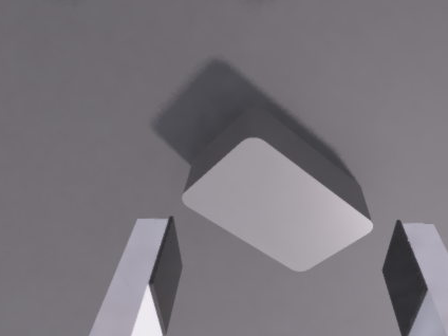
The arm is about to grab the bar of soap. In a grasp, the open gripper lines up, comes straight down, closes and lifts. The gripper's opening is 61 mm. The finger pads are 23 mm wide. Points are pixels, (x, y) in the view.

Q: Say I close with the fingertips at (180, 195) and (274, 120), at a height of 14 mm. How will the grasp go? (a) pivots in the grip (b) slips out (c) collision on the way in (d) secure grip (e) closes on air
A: d
